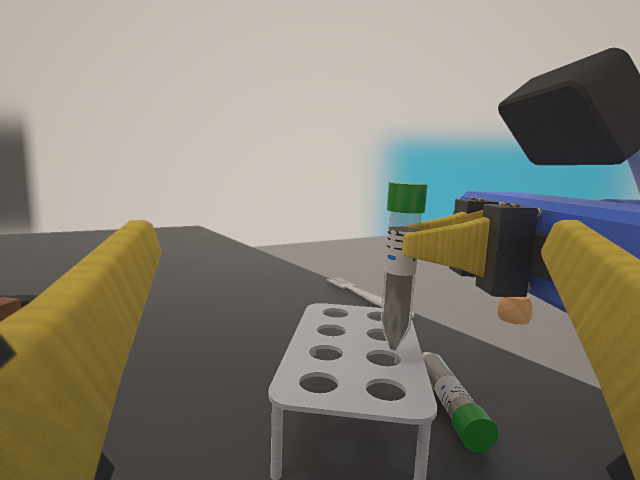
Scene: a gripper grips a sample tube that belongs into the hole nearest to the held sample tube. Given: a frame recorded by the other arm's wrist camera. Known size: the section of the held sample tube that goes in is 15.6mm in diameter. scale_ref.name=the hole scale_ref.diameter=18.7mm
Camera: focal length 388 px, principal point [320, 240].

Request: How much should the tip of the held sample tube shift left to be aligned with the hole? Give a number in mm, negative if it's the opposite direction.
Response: 5
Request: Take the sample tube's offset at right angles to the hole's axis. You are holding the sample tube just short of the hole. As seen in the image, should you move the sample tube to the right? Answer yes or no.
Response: No
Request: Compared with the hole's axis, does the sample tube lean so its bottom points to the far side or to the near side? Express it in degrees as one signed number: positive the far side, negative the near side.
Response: 2
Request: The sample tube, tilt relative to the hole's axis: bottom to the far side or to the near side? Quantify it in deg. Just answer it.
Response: far side, 2°
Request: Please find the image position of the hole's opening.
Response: [383, 357]
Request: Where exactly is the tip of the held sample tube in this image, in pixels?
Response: [393, 349]
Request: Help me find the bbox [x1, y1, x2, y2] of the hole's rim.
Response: [366, 349, 401, 366]
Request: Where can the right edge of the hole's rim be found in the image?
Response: [401, 360]
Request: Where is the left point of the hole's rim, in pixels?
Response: [366, 355]
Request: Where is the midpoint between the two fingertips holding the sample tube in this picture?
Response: [398, 241]
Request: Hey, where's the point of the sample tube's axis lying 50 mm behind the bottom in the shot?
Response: [401, 259]
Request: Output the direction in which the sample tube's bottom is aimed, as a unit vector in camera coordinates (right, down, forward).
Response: [-0.04, 0.98, 0.20]
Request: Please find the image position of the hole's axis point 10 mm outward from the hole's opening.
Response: [384, 340]
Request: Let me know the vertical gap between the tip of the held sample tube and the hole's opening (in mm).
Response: 5 mm
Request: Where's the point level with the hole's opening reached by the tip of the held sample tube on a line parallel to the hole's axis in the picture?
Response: [392, 358]
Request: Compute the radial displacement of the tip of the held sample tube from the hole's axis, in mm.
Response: 5 mm
